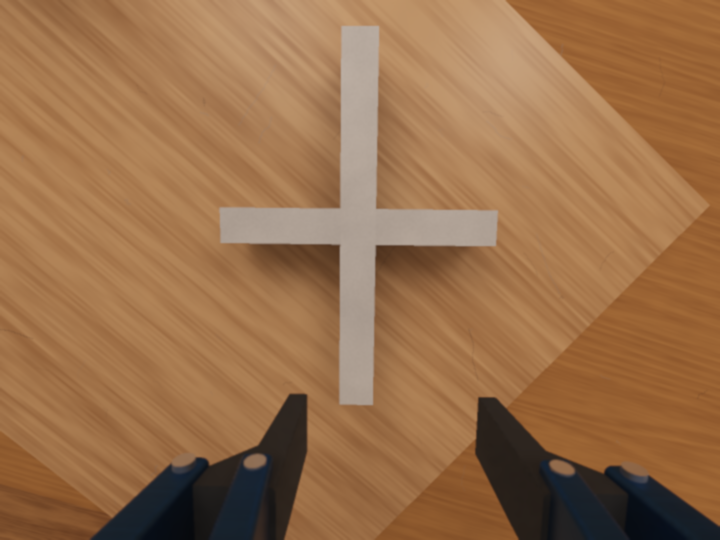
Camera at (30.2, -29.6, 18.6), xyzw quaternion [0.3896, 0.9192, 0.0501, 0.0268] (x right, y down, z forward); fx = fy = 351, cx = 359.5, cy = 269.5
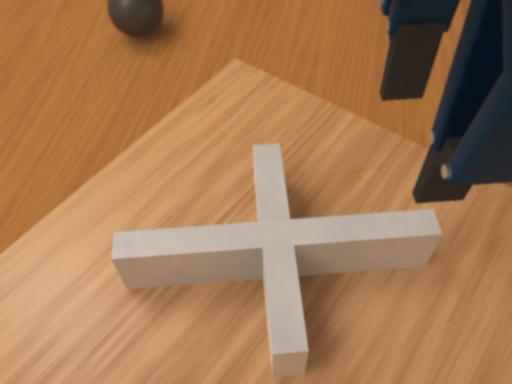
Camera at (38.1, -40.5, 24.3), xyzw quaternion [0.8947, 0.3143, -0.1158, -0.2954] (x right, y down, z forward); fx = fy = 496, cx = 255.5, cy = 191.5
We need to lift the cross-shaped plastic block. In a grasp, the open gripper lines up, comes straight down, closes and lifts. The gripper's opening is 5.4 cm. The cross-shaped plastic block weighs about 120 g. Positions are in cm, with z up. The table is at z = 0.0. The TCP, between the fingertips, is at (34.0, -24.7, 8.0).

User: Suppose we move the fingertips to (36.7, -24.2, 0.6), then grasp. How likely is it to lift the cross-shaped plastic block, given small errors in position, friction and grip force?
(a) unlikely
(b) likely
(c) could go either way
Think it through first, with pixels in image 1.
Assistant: Open fingertips: (302, 387) and (402, 389)
Their height above the table: 0.6 cm
Way in: clear.
The fingers overlap it by 2.7 cm from their tips.
Width at the pads: 1.5 cm
Once gripped, the pads press on it head-on.
Weight: about 120 g
Center of mass: (358, 227), 8.0 cm horizontally from the middle of where it's gripped
The pads can hold that.
Answer: b
